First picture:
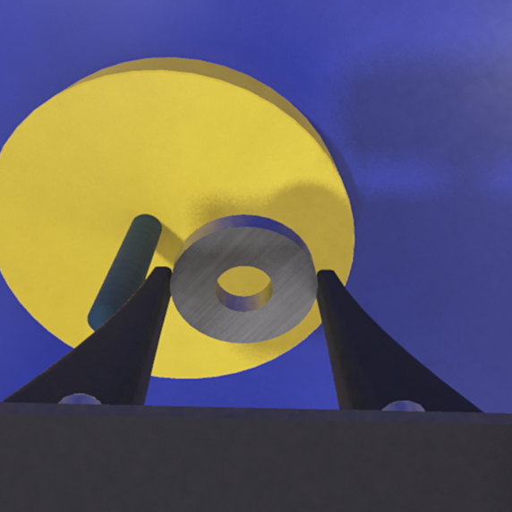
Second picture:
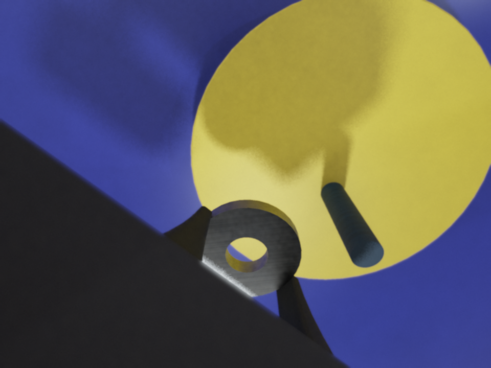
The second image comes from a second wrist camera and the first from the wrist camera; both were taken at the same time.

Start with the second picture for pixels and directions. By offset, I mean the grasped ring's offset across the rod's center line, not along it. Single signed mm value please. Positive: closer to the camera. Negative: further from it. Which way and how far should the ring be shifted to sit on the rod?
-22.2
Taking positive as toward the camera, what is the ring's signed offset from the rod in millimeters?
+22.2 mm
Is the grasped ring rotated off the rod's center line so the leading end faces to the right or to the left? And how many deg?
Right, 1°
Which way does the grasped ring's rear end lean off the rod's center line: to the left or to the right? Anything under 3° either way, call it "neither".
neither
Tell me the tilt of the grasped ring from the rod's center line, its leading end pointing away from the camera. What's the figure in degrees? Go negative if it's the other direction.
1
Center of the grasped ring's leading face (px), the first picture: [243, 274]
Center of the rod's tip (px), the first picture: [108, 321]
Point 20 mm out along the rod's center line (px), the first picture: [82, 384]
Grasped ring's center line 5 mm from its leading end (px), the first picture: [244, 288]
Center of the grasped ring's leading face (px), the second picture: [247, 245]
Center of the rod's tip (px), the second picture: [367, 254]
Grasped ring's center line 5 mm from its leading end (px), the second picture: [246, 254]
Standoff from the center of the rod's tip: 6.7 mm
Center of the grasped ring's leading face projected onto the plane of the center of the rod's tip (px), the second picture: [247, 233]
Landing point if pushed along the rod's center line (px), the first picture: [244, 257]
